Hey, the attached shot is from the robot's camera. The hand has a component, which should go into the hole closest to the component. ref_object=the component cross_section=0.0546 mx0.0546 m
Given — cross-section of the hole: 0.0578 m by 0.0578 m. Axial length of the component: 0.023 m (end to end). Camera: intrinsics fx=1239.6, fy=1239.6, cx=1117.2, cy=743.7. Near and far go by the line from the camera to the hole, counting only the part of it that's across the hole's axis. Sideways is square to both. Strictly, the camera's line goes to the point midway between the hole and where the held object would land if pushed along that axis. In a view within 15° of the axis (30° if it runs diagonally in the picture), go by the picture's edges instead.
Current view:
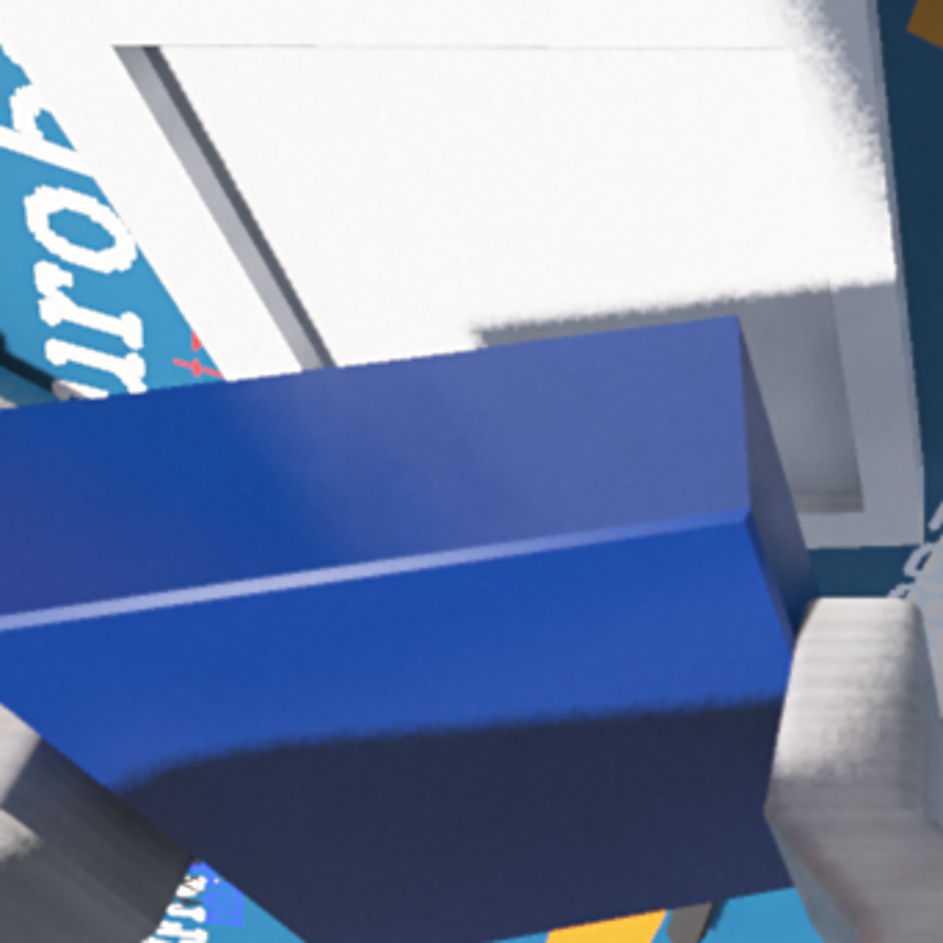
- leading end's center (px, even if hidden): (520, 586)
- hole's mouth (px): (562, 324)
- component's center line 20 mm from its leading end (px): (508, 756)
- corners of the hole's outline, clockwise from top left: (108, 43), (792, 47), (865, 512), (393, 526)
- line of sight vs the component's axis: 48°
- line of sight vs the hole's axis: 39°
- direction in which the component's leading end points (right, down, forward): [-0.21, -0.81, 0.54]
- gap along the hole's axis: 32 mm
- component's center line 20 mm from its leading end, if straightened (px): (479, 757)
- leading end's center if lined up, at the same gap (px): (505, 542)
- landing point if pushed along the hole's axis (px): (573, 370)
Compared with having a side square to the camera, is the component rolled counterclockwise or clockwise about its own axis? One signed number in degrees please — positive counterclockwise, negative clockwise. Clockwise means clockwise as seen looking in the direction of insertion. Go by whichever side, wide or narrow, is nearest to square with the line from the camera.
23
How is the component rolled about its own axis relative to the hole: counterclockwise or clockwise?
counterclockwise
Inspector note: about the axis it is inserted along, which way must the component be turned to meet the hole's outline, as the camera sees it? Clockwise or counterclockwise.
clockwise
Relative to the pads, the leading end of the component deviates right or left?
left
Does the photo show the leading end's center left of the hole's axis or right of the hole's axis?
right
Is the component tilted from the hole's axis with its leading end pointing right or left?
left
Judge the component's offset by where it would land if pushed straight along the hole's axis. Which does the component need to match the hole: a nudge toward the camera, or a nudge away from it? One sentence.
It needs a nudge toward the camera.
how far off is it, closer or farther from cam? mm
farther, 6 mm
